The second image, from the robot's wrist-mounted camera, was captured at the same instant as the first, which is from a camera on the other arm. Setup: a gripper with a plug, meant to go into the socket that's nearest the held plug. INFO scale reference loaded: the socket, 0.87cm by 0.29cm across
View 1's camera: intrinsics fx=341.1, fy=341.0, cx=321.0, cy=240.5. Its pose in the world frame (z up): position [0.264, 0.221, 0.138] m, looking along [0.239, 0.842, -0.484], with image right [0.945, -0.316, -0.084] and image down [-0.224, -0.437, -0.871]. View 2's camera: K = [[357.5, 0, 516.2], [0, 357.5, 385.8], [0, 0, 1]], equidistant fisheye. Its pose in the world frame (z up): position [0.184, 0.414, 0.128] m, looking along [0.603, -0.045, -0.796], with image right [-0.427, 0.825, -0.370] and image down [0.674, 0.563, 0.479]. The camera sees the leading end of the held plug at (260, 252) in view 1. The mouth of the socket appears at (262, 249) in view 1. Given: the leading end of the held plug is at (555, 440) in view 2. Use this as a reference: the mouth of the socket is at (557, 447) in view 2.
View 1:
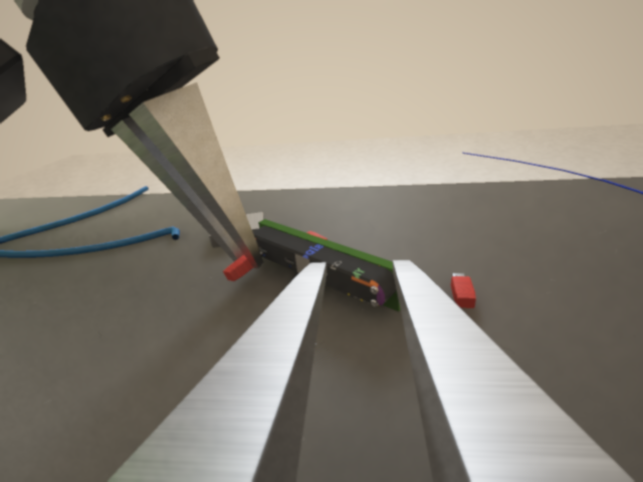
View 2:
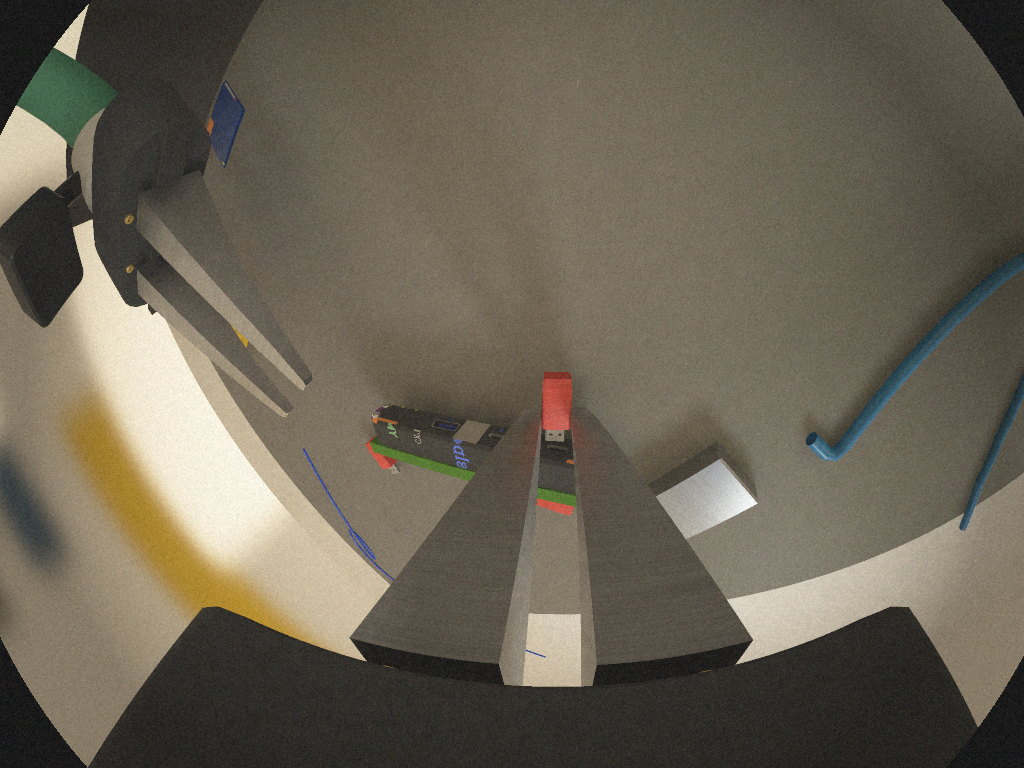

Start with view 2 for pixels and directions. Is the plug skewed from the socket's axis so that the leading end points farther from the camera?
No
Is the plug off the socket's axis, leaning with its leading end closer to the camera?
Yes
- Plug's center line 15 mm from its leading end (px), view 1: (243, 264)
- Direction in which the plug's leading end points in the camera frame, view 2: [0.01, 0.92, 0.39]
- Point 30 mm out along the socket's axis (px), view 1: (228, 269)
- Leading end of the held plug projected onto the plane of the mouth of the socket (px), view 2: (555, 446)
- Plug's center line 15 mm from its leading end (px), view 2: (556, 407)
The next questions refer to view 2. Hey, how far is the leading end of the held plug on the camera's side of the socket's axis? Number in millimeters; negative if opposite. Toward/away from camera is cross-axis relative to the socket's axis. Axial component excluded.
-0.7
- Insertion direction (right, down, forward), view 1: [0.65, -0.42, 0.64]
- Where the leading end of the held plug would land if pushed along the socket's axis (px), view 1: (263, 250)
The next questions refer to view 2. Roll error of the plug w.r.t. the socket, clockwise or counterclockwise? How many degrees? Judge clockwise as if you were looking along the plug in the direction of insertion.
17° counterclockwise
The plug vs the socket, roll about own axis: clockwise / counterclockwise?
Counterclockwise
